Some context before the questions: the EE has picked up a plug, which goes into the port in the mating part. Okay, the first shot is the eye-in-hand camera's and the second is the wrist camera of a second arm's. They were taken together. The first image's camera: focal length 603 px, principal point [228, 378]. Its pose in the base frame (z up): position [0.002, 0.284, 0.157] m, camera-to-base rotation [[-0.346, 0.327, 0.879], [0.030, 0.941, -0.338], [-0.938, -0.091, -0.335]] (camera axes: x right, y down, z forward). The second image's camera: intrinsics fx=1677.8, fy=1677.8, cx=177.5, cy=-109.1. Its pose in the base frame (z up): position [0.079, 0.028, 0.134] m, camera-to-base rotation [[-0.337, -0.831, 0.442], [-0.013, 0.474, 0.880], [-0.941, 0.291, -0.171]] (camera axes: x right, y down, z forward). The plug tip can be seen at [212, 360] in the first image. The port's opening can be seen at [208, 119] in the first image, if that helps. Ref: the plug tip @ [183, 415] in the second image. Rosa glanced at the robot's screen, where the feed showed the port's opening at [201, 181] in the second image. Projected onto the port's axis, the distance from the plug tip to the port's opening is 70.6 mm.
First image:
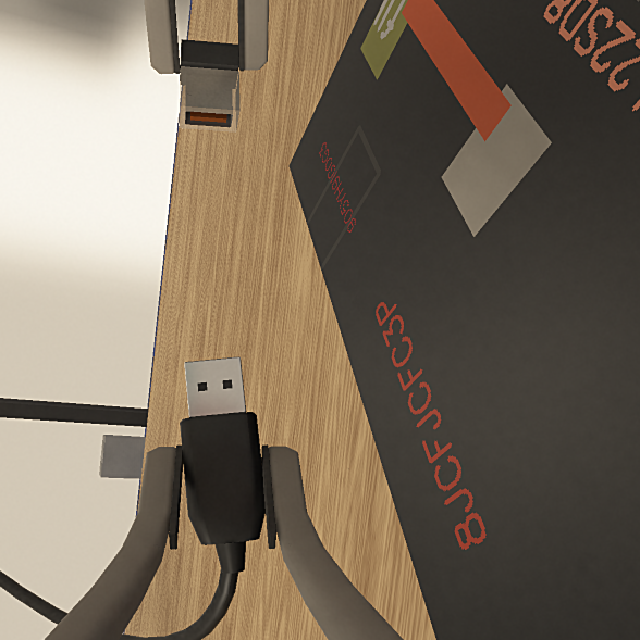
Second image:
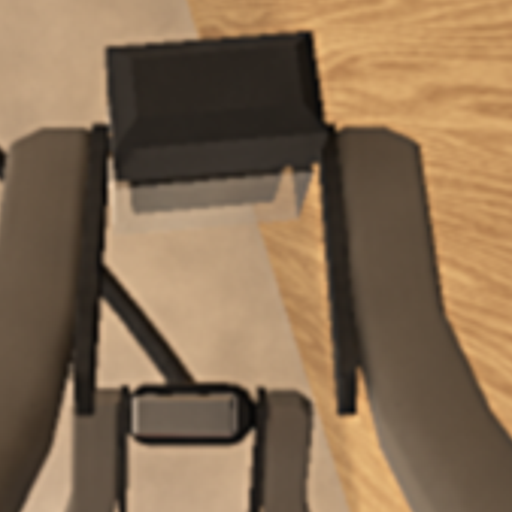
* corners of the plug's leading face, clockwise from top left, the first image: [184, 361], [240, 356], [239, 359], [185, 365]
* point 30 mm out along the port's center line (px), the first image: [208, 217]
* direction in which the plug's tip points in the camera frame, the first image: [-0.10, -0.99, 0.14]
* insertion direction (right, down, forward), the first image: [-0.01, -0.95, 0.32]
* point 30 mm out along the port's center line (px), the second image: [187, 271]
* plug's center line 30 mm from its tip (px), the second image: [196, 412]
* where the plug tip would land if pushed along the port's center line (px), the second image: [214, 263]
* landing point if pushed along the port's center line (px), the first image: [212, 99]

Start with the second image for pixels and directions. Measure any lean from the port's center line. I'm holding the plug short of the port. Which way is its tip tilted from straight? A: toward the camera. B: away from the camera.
A

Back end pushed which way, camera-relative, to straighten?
Toward the camera.

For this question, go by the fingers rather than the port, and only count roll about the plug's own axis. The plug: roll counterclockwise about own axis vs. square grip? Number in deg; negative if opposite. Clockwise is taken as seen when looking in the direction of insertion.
-1

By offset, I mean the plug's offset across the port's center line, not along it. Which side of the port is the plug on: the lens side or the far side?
the lens side

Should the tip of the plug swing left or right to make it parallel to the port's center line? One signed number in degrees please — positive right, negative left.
3

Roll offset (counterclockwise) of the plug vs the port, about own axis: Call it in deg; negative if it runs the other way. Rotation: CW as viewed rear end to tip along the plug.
6

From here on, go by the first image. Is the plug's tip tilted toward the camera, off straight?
Yes.
